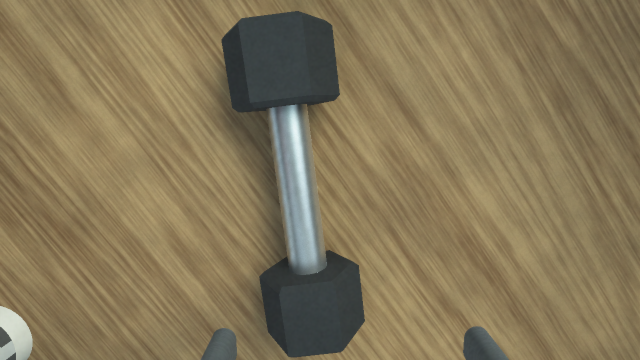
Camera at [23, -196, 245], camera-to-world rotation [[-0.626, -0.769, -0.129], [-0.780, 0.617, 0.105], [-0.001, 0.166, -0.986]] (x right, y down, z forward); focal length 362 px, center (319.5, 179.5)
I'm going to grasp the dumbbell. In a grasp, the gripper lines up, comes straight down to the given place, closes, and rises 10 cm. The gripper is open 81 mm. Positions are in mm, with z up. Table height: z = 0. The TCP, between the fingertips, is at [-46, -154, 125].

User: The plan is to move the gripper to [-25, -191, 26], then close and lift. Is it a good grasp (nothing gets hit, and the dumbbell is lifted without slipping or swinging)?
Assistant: No.

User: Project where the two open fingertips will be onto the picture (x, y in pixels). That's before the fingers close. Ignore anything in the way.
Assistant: [296, 186] and [428, 185]
